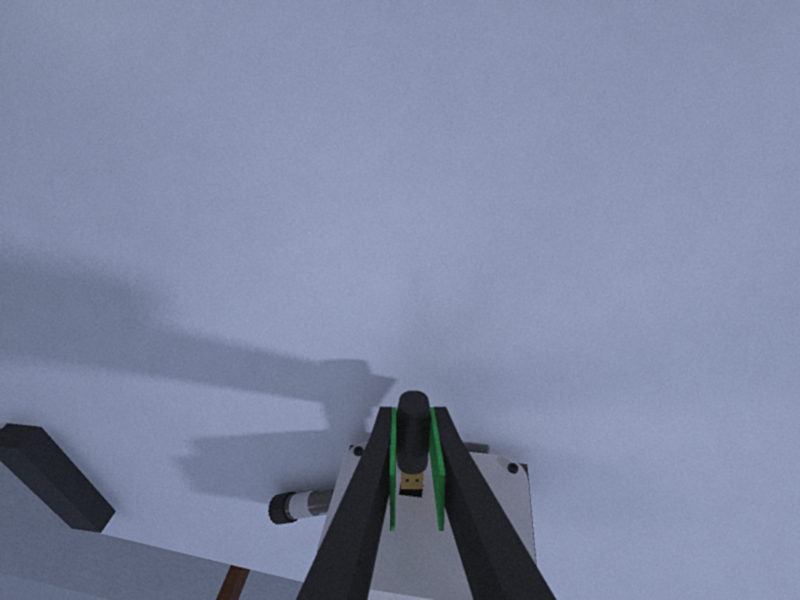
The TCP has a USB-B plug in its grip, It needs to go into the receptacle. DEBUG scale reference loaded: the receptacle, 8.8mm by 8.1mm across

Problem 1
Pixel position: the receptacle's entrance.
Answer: [411, 486]

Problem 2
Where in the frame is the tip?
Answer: [411, 480]

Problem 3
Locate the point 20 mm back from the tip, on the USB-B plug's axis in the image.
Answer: [412, 447]

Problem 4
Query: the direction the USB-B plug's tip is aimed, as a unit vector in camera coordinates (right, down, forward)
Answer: [0.00, 0.82, 0.58]

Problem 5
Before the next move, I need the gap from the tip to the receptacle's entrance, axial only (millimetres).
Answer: 2.5

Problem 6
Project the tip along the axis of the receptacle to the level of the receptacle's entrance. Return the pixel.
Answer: [411, 483]

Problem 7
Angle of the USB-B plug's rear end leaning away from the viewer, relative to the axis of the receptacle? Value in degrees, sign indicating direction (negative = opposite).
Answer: +1.2

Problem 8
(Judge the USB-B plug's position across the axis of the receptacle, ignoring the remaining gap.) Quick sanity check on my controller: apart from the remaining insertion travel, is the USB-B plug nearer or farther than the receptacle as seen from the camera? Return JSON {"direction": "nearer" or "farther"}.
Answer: {"direction": "farther"}

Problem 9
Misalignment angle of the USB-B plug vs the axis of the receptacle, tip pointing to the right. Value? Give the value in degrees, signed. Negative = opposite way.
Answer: -2.8

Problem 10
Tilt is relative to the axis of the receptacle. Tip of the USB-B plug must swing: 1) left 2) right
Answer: 2

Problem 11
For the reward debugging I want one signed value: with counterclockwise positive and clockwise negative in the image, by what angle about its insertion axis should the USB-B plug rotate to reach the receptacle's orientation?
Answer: -8.9°

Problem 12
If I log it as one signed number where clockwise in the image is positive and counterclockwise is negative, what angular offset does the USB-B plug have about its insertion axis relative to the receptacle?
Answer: -8.9°
